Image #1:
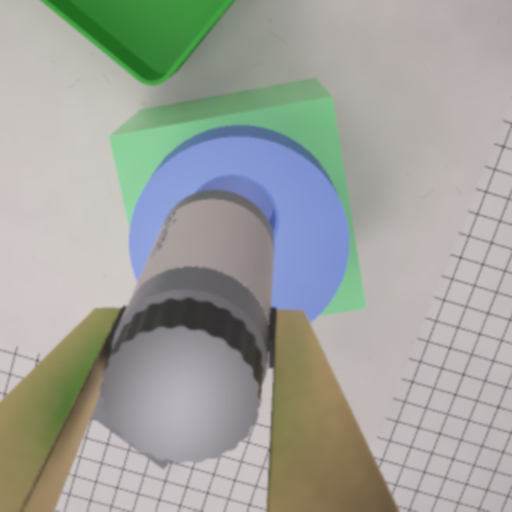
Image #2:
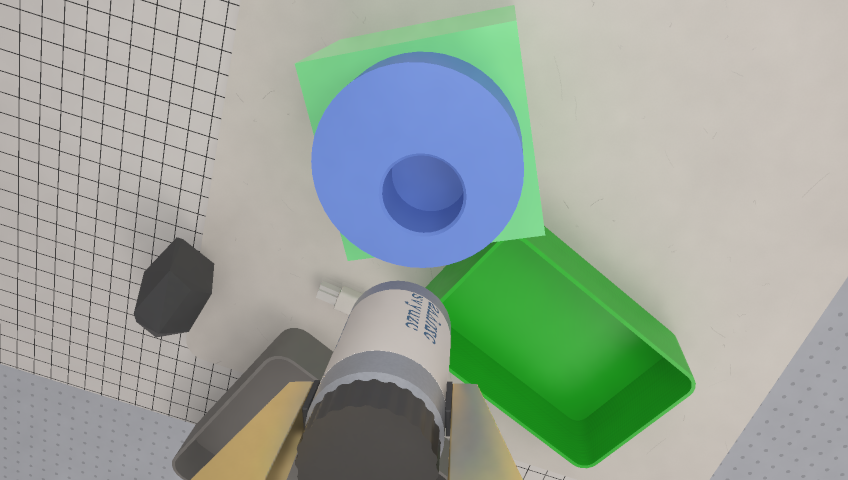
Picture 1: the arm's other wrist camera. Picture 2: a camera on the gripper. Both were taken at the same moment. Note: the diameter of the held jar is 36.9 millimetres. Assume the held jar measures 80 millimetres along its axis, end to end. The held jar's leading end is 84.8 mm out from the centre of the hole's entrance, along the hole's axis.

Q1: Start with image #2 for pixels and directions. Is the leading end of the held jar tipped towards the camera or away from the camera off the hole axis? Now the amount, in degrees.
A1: Away, 7 degrees

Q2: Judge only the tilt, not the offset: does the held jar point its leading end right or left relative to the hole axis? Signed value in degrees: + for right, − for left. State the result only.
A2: -1

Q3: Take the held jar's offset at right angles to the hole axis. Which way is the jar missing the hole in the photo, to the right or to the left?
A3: It's missing it to the right.

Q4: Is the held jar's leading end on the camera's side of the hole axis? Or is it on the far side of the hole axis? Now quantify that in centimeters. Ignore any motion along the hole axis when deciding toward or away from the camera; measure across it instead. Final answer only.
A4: Far side, 1.7 cm
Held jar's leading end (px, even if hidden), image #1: [217, 240]
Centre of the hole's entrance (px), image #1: [232, 220]
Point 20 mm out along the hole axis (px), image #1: [231, 233]
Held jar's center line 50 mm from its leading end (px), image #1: [197, 323]
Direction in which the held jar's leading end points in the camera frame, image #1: [0.07, -0.30, 0.95]
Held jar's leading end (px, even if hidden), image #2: [400, 326]
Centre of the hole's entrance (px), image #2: [422, 196]
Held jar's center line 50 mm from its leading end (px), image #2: [382, 401]
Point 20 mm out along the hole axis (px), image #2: [416, 211]
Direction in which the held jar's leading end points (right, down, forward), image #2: [0.07, -0.30, 0.95]
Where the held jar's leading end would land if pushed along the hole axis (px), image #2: [427, 232]
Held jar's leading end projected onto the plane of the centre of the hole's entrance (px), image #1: [227, 179]
